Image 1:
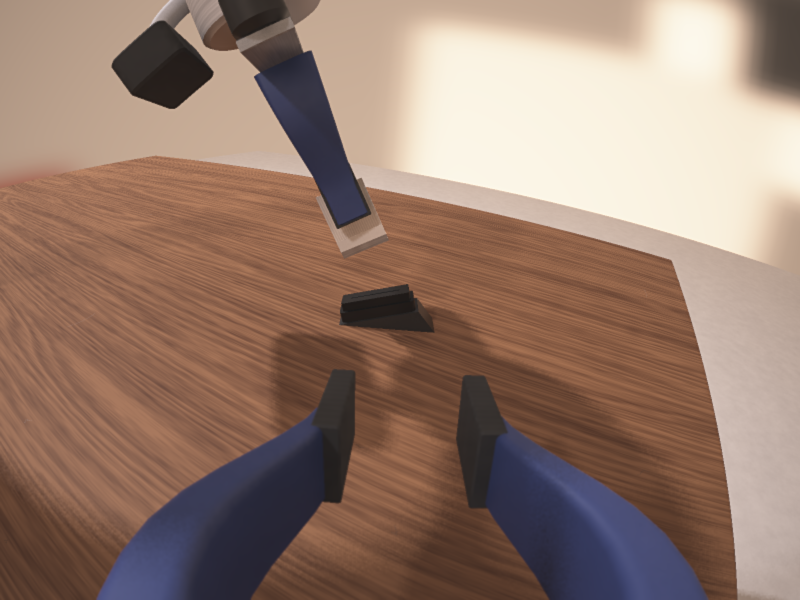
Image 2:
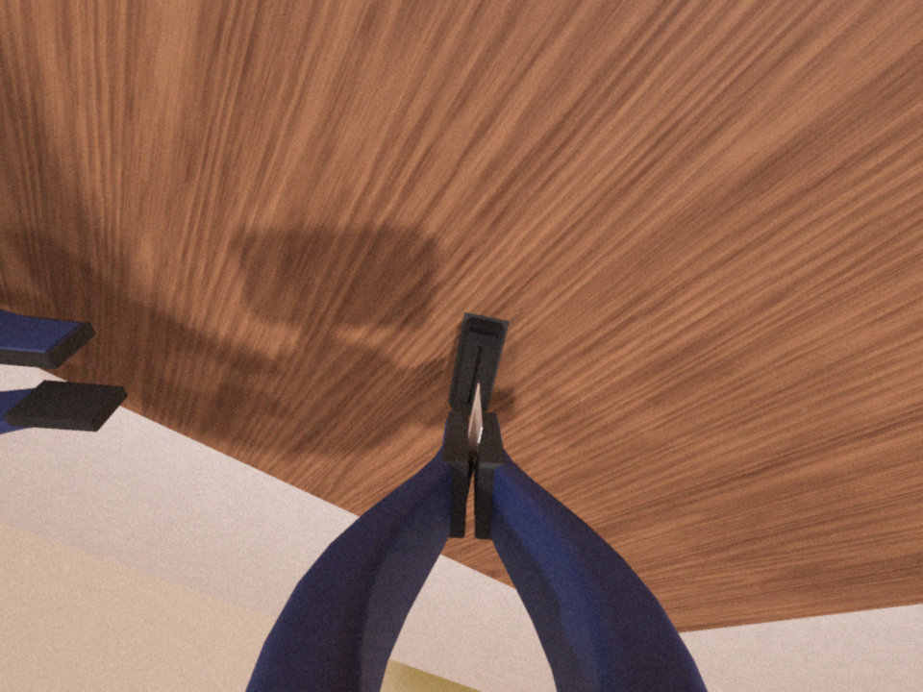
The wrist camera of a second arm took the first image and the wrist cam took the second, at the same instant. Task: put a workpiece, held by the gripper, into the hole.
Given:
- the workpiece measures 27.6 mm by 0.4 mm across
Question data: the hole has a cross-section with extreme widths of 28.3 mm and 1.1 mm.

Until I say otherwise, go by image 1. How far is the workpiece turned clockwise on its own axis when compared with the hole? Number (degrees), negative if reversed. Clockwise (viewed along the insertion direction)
-0.5
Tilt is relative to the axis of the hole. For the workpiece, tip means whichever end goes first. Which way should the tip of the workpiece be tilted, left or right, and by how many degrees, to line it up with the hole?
Left, 11.8 degrees
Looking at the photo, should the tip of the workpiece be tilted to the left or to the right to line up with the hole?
To the left.
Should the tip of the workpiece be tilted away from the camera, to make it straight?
Yes
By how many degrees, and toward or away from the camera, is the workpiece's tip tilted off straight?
5.0 degrees, toward the camera.
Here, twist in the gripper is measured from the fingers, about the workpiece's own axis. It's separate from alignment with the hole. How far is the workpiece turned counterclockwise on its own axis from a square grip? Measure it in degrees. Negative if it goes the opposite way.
-7.7
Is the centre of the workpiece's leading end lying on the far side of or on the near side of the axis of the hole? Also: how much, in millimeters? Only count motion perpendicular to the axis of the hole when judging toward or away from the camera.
far side, 1 mm
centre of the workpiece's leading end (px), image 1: (366, 249)
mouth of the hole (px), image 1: (375, 293)
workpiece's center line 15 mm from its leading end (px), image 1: (355, 225)
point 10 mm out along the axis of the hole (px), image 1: (371, 278)
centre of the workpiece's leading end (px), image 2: (471, 416)
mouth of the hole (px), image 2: (474, 377)
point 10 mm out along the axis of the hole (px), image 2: (472, 389)
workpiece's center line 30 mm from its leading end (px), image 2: (471, 459)
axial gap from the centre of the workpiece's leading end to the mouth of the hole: 27 mm
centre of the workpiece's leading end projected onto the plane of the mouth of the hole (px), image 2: (477, 378)
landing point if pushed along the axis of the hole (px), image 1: (375, 292)
